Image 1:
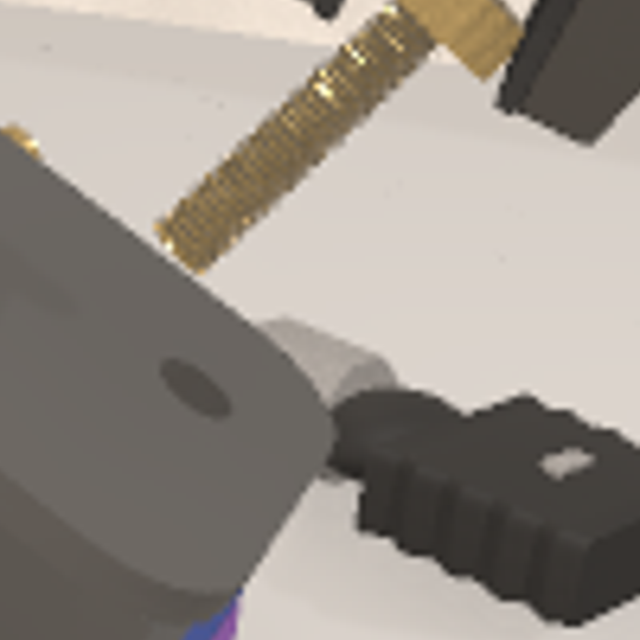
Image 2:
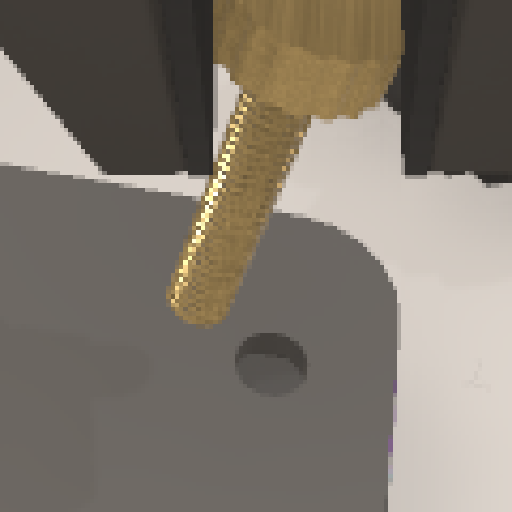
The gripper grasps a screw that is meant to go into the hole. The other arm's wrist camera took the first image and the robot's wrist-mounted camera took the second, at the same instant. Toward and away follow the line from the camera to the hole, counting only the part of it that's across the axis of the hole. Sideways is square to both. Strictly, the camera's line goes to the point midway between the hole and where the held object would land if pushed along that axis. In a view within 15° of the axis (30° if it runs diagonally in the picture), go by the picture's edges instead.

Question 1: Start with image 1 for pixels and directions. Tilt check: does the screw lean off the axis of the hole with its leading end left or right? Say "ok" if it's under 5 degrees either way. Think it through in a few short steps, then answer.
Leading end at (178, 250)
20 mm back along its center line: (353, 82)
If it were straight, that would be at (315, 59)
The difference has a component of 43.6 px right
At about 12.66 px/mm, that's 43.6 / 12.66 = 3.4 mm
Its tail end leans asin(3.4 / 20) = 10° that way, so its leading end points left
Final answer: Left

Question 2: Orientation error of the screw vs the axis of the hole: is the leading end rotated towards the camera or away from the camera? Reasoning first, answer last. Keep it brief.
If it were straight, the screw would be seen about 68° from end-on
It's seen about 77° from end-on
Its tail end leans 77 - 68 = 9° away from the camera, so its leading end points towards the camera
Final answer: Towards
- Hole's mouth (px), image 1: (196, 388)
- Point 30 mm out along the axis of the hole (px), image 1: (404, 111)
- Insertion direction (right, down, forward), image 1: [-0.48, 0.72, 0.50]
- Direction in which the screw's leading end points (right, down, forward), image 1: [-0.66, 0.65, 0.38]
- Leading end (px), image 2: (197, 303)
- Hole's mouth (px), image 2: (271, 363)
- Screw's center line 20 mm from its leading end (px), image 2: (264, 134)
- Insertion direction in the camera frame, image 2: [-0.14, 0.42, 0.90]
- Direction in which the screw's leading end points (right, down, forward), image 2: [-0.31, 0.52, 0.79]
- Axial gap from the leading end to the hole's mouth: 9.2 mm
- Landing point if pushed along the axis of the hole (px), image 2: (189, 357)
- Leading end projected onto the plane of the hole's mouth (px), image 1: (117, 332)

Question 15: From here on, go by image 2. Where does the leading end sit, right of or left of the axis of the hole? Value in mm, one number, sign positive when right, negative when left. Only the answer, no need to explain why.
-8.0

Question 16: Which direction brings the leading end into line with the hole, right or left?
Right
